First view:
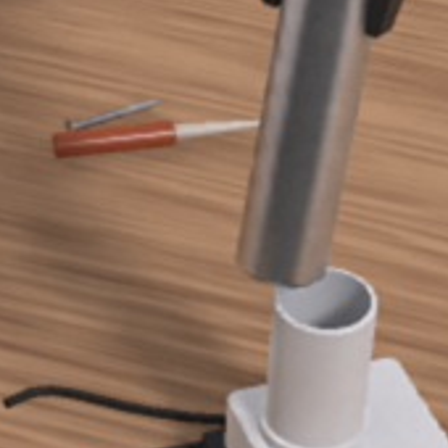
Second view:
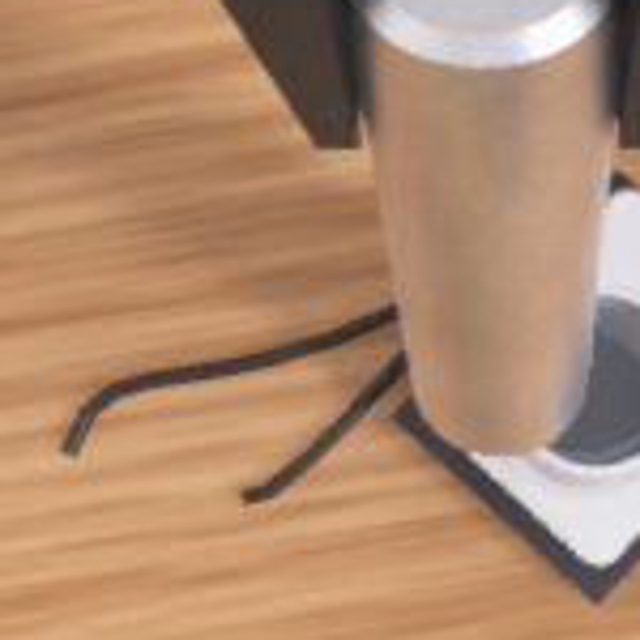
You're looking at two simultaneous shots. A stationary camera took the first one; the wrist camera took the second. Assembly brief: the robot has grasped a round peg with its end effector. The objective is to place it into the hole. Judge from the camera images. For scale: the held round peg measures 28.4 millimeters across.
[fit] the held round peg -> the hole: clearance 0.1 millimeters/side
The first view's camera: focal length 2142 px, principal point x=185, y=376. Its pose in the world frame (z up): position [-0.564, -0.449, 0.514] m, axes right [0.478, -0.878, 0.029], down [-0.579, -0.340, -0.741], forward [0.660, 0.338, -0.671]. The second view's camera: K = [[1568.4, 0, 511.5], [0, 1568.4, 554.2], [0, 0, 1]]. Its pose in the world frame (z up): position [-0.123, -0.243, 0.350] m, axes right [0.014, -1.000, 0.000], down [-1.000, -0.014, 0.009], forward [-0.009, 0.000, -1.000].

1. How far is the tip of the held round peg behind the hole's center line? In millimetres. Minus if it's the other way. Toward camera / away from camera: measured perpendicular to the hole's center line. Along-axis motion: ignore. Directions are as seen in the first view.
5.9
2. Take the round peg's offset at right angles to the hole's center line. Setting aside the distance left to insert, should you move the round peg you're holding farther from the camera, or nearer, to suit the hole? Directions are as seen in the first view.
Nearer
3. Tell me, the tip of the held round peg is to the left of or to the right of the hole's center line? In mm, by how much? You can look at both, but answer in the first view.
14.8 mm left
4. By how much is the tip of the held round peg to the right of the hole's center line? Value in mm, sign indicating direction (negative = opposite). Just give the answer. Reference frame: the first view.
-14.8
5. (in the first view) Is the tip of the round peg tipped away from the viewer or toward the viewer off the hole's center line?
toward
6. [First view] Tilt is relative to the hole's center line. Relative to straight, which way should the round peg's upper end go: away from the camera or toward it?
Its upper end should go toward the camera.
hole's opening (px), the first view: x=325, y=298
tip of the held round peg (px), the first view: x=279, y=270
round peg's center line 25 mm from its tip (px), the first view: x=293, y=196
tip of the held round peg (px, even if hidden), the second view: x=500, y=378
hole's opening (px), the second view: x=597, y=380
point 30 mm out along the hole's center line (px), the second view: x=608, y=359
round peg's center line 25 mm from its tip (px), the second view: x=497, y=313
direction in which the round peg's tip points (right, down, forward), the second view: [0.01, 0.27, 0.96]
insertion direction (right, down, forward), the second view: [0.00, -0.01, 1.00]
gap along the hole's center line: 4.9 mm
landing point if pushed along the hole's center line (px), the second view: x=500, y=381
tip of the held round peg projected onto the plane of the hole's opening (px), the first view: x=278, y=282
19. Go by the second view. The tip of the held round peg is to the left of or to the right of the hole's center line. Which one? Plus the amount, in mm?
15.9 mm left
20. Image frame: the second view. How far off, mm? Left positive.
15.9 mm
